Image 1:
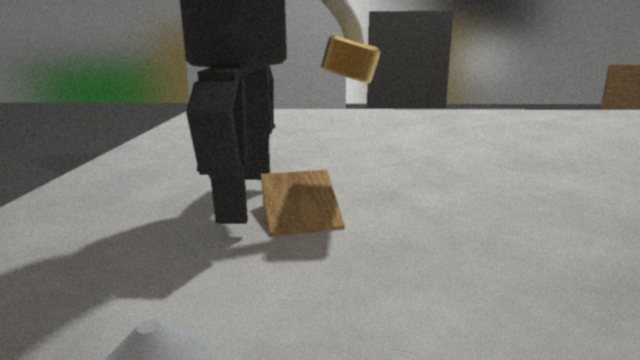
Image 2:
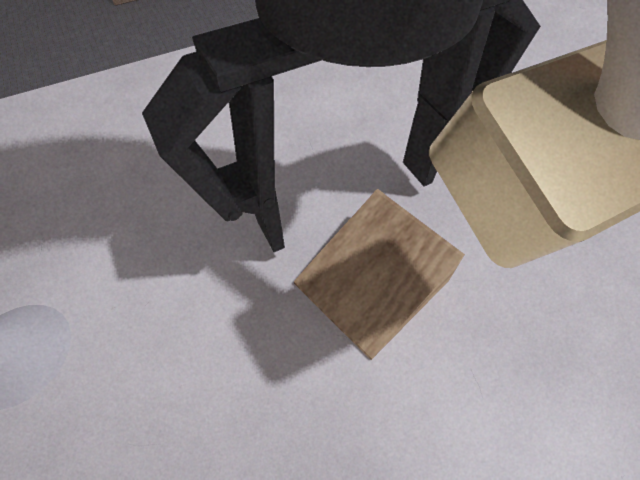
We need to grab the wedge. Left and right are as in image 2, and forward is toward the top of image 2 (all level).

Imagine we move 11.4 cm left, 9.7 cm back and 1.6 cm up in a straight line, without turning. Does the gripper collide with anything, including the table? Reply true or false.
true
